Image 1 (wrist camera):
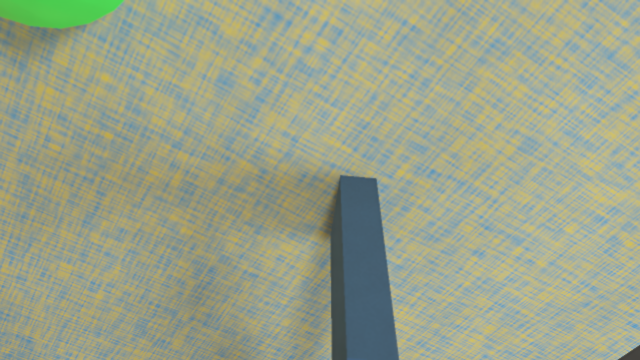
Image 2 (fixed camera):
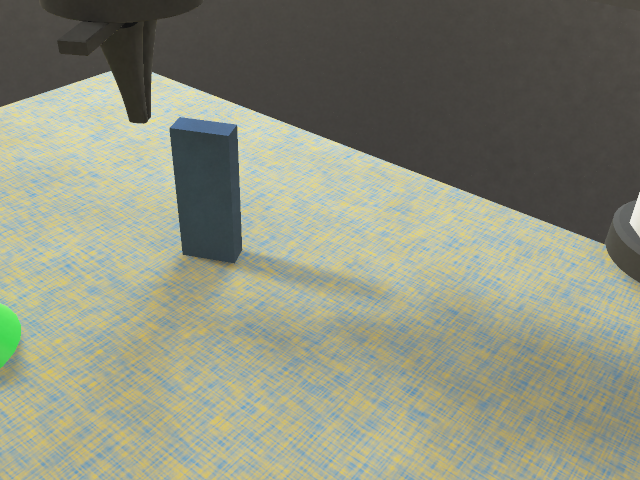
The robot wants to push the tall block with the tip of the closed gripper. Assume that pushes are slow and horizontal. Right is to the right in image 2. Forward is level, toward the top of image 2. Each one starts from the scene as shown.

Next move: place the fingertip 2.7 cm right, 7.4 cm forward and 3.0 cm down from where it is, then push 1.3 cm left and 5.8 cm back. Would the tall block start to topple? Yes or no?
Yes

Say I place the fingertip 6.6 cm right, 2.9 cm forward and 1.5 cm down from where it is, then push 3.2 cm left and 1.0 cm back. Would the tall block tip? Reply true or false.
true

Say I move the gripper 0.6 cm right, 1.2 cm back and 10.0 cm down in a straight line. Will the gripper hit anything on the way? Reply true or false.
true
